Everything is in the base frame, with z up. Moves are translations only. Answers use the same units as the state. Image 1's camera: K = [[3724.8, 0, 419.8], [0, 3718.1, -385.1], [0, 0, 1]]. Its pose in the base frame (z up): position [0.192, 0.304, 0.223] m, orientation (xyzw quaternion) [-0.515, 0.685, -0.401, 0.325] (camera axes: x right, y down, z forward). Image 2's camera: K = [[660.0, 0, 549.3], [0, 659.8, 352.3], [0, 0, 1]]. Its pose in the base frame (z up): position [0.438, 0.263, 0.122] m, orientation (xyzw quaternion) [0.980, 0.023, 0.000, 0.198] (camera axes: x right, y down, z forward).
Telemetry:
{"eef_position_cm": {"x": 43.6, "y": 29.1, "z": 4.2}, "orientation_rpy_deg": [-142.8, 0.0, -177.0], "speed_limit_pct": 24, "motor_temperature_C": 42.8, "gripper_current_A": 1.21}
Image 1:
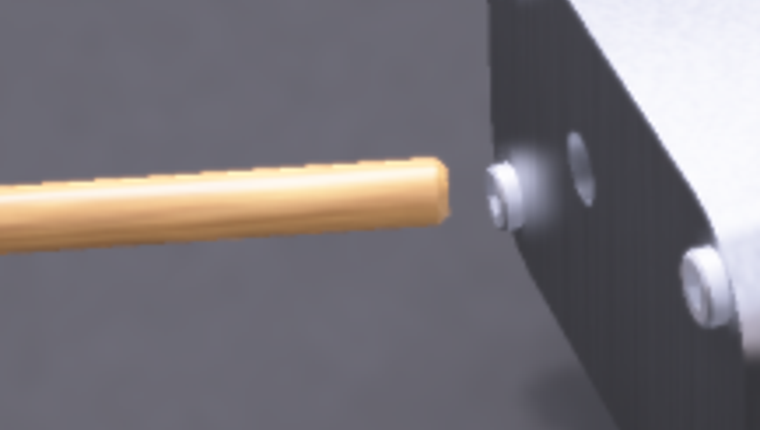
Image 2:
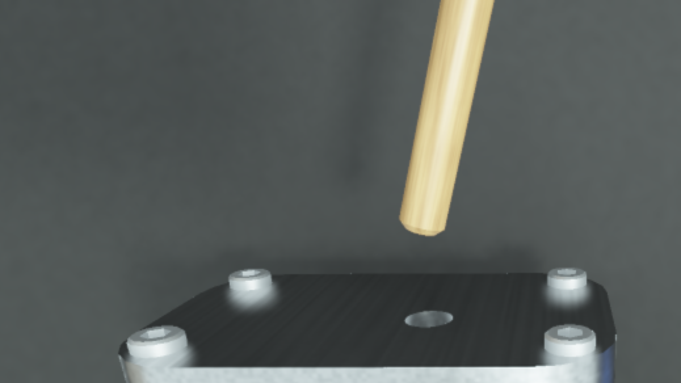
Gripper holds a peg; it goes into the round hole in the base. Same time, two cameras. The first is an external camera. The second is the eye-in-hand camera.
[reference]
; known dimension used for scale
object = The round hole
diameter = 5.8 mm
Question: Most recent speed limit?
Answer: 24%
